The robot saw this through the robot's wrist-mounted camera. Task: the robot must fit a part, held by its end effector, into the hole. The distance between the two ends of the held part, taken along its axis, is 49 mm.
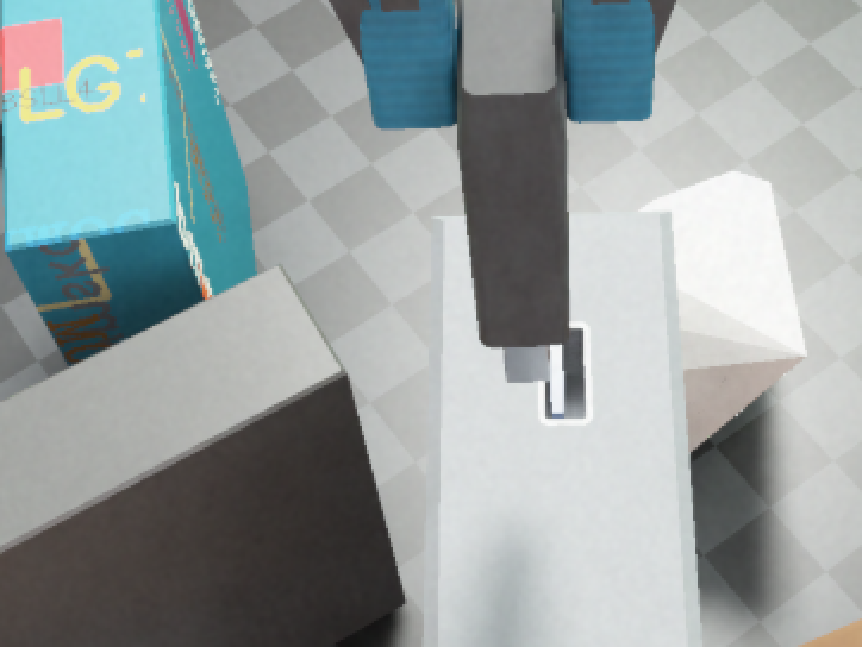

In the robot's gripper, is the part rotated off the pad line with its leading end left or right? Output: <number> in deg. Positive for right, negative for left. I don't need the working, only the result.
0
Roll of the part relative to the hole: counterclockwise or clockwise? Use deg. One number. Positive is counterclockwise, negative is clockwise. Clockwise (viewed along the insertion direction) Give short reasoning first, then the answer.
Across its leading end, its midline runs from (505, 333) to (548, 331)
Matched to the hole, that would run from (505, 332) to (548, 331)
So it's rolled about 0°
Final answer: 0
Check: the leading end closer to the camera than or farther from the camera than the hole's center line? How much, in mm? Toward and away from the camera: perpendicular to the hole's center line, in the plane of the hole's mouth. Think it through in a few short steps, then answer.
Leading end at (526, 332), hole at (564, 372)
Gap along the axis ≈ 23.5 mm
Pushed straight in, it lands at (532, 433)
Its miss has a component of 59.2 px closer to the camera
Scale that way ≈ 7.64 px/mm
Offset = 59.2 / 7.64 = 7.7 mm
Final answer: closer, 7.7 mm
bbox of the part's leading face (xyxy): [504, 282, 550, 384]
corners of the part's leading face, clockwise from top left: (504, 283), (547, 282), (550, 382), (505, 384)
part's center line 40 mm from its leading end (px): (512, 93)
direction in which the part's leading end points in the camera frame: [0.02, 0.52, 0.85]
